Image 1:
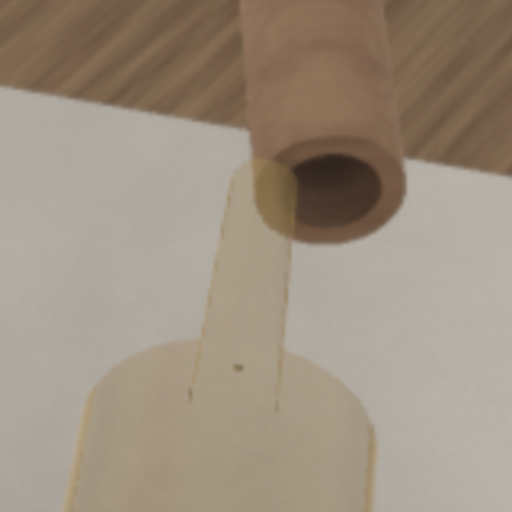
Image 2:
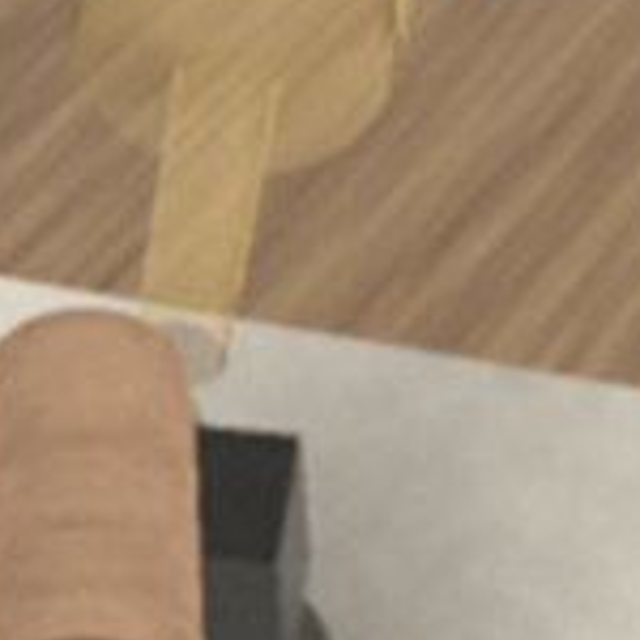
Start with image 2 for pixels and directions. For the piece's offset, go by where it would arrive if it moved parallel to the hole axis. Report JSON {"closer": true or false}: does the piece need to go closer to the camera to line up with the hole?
{"closer": false}
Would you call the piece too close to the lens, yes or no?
Yes
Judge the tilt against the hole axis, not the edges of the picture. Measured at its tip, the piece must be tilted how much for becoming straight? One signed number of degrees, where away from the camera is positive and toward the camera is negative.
-3°
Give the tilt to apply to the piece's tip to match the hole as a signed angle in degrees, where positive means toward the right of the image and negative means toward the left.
+8°
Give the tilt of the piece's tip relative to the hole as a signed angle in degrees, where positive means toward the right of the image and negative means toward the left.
-8°
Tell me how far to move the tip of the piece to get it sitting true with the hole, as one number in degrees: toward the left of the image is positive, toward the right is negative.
-8°
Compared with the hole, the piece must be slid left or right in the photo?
Left
